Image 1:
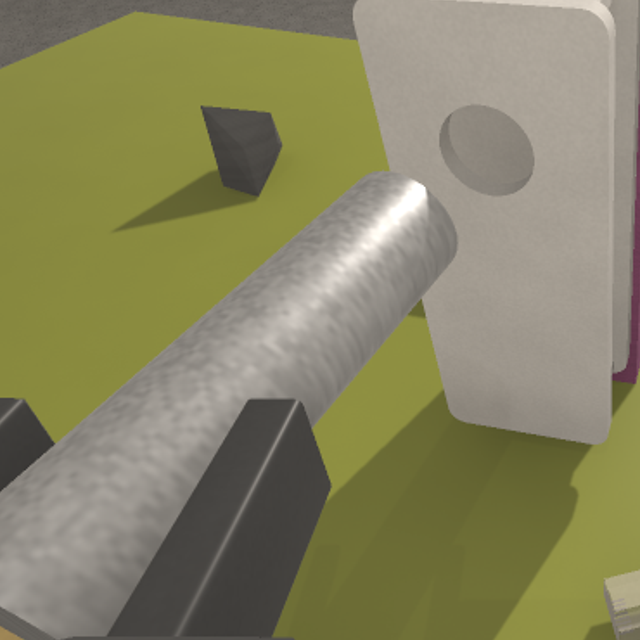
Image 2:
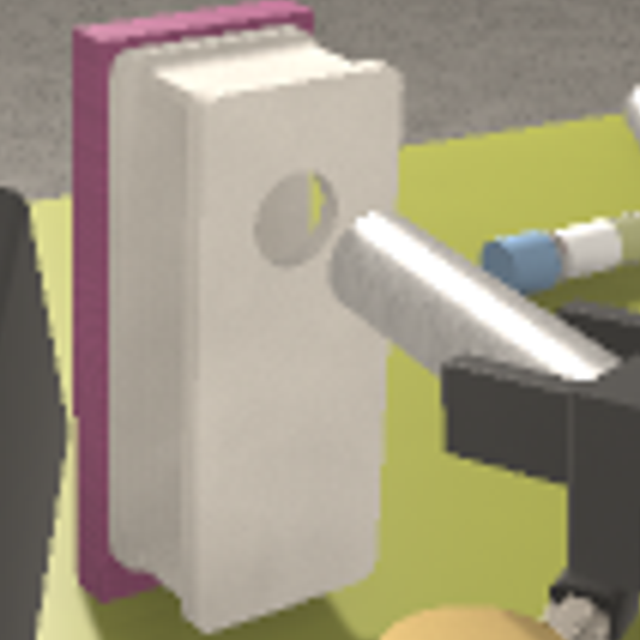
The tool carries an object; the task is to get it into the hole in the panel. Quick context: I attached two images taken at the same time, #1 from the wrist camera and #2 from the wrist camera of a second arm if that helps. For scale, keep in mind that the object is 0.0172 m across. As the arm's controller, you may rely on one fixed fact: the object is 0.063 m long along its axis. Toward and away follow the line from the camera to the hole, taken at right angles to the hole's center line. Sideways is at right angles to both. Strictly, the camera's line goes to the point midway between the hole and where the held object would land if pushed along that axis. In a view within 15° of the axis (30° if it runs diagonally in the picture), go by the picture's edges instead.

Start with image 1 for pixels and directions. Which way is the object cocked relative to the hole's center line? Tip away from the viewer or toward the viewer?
Toward
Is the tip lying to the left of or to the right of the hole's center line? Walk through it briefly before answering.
Tip at (405, 223), hole at (486, 152)
Gap along the axis ≈ 26.2 mm
Pushed straight in, it lands at (467, 139)
Its miss has a component of 23.1 px to the left
Scale that way ≈ 6.0 px/mm
Offset = 23.1 / 6.0 = 3.8 mm
Final answer: Left
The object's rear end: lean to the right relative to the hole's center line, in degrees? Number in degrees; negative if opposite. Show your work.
Tip at (405, 223)
50 mm back along its center line: (134, 500)
If it were straight, that would be at (189, 515)
The difference has a component of 57.0 px to the left
At about 11.15 px/mm, that's 57.0 / 11.15 = 5.1 mm
Its rear end leans asin(5.1 / 50) = 6° that way, so its tip points to the right
Final answer: -6
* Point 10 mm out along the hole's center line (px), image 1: (466, 182)
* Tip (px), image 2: (375, 262)
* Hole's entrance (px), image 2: (296, 219)
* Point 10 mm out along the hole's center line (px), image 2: (331, 238)
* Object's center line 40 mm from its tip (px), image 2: (513, 360)
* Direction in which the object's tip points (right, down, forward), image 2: [-0.52, -0.26, 0.81]
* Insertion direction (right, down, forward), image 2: [-0.63, -0.24, 0.74]
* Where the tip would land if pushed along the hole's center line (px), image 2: (281, 211)
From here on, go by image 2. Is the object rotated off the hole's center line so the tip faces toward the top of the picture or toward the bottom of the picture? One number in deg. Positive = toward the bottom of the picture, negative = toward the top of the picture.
-5
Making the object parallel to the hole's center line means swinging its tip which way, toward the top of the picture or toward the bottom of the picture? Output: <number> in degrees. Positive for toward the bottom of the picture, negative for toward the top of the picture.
5
